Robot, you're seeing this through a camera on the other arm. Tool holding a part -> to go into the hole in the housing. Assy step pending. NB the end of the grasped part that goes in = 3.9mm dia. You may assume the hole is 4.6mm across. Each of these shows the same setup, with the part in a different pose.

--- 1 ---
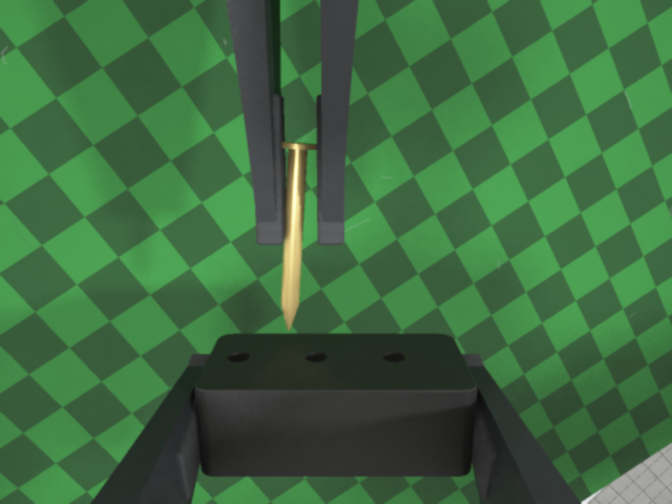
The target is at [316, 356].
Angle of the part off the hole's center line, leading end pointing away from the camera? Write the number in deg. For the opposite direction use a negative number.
-1
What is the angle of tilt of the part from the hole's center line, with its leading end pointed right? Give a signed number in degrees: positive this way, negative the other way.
-4
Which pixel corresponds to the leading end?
[288, 329]

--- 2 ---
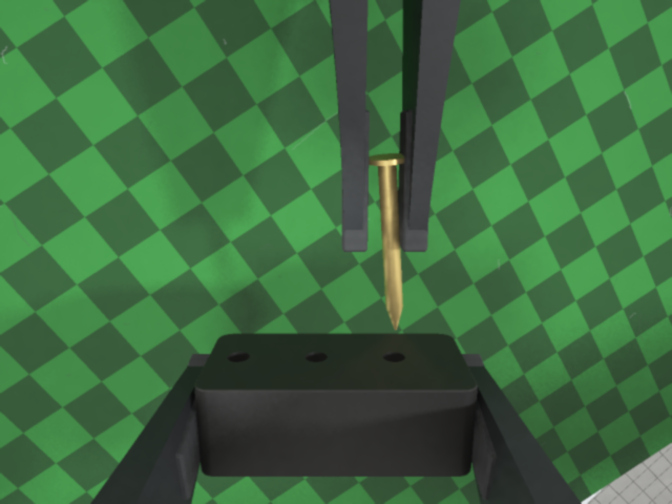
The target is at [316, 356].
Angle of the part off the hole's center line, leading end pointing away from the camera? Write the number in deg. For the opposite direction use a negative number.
4
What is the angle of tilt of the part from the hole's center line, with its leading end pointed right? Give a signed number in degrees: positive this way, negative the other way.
5
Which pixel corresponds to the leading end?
[395, 329]

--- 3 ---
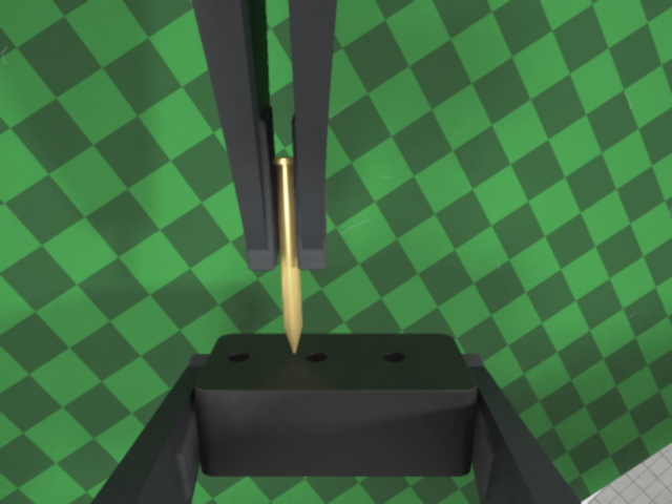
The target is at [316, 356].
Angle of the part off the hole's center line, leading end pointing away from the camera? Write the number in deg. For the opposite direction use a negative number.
-2
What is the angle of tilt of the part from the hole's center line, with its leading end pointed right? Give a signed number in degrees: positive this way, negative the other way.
1
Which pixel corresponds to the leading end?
[294, 352]

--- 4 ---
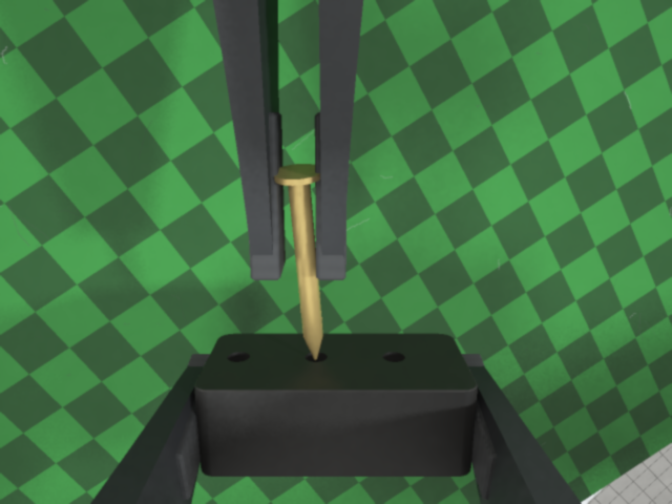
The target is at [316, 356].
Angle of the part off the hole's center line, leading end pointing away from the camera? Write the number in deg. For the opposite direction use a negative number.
11
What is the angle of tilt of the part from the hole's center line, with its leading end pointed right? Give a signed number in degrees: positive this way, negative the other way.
4
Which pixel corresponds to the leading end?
[315, 358]

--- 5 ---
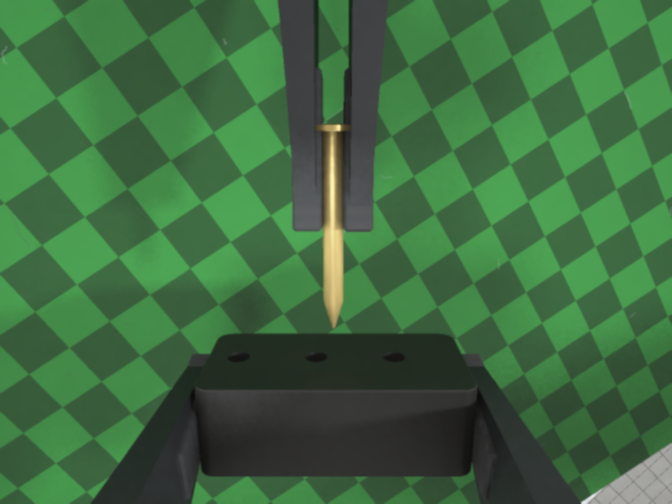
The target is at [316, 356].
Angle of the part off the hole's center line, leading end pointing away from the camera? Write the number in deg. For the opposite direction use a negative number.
0
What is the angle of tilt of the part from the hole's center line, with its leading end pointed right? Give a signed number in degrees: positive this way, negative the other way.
0
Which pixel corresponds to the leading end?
[333, 327]

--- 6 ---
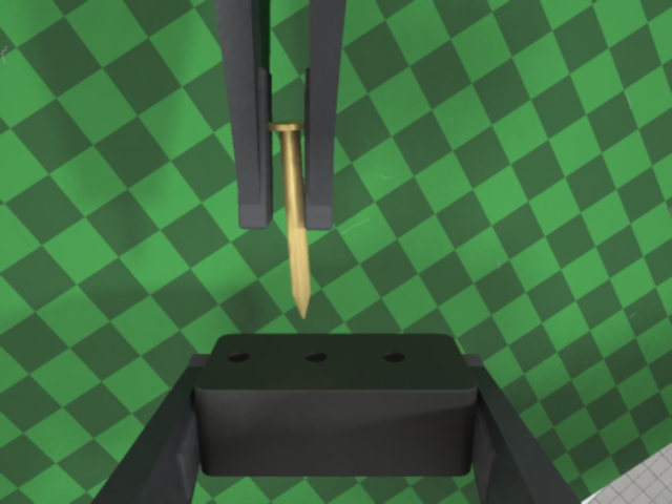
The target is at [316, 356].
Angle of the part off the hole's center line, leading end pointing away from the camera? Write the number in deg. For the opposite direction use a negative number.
3
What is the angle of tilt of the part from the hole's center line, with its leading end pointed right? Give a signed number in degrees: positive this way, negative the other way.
3
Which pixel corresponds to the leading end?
[303, 318]

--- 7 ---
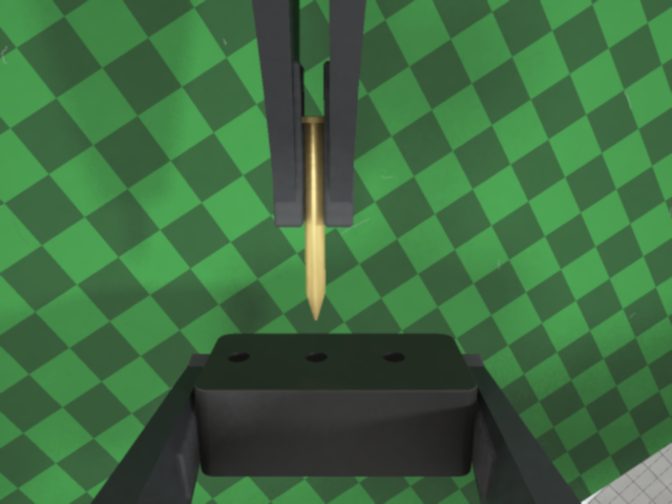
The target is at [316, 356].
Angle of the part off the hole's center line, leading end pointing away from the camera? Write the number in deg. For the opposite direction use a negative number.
0
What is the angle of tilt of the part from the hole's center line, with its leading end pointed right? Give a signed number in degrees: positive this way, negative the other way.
0
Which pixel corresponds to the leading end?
[315, 319]

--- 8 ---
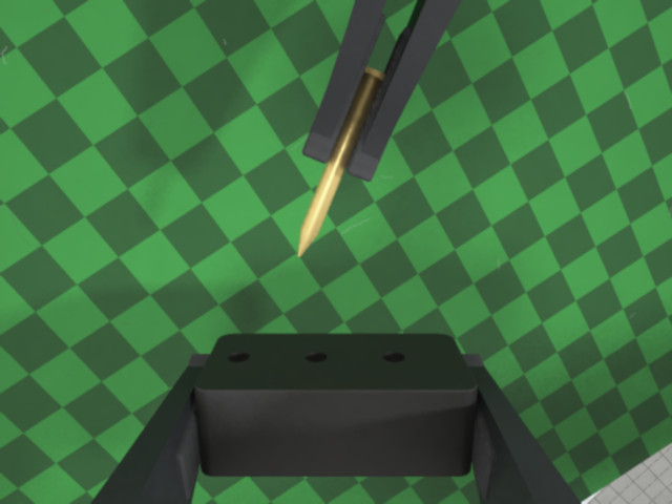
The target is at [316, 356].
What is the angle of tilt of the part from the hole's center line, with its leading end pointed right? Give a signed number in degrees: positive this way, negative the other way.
-22
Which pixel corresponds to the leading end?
[299, 256]
